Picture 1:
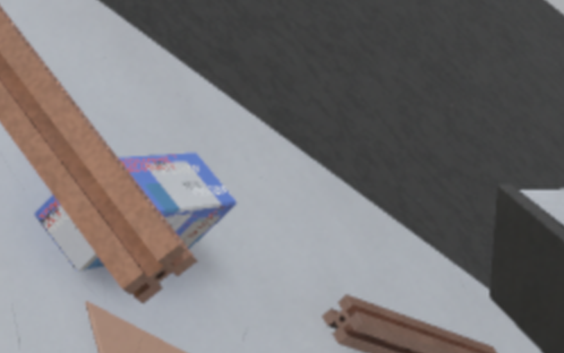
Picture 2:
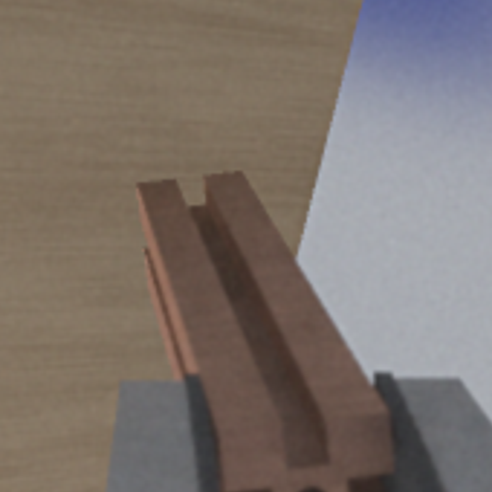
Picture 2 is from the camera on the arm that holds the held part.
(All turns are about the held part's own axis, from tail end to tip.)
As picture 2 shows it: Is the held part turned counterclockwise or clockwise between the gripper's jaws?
Counterclockwise
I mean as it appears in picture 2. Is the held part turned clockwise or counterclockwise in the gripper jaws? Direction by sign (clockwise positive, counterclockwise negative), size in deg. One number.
-6
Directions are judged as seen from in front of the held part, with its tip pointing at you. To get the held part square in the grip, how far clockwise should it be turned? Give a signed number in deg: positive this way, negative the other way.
-6
